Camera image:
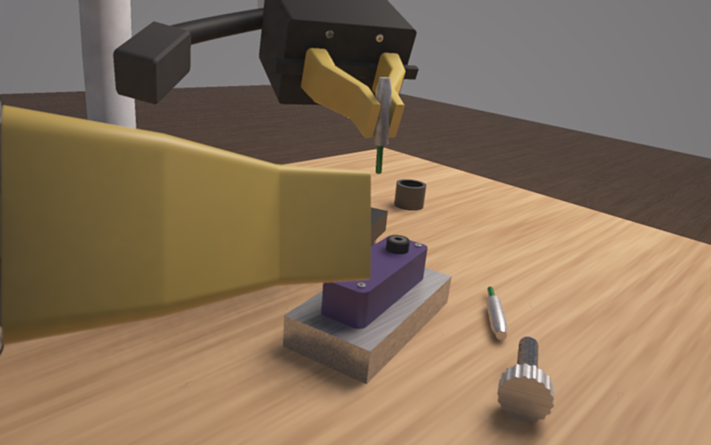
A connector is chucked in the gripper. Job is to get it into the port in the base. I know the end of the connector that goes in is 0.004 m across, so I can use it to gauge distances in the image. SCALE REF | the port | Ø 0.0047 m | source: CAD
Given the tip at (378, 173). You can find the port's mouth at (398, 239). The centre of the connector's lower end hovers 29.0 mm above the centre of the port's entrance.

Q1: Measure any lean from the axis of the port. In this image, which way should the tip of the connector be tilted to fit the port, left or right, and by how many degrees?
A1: Left, 2 degrees
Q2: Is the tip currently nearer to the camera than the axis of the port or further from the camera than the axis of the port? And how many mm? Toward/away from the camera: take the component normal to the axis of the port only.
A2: Further, 28.7 mm
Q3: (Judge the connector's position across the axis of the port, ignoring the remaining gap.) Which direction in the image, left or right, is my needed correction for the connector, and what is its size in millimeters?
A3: Right, 15.8 mm
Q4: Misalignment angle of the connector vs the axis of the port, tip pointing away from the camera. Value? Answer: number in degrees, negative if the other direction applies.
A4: 1
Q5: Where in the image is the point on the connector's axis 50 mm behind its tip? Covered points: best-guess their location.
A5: (384, 88)
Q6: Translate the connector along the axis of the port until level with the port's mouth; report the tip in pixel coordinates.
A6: (373, 218)
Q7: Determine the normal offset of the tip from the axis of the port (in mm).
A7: 32.8 mm
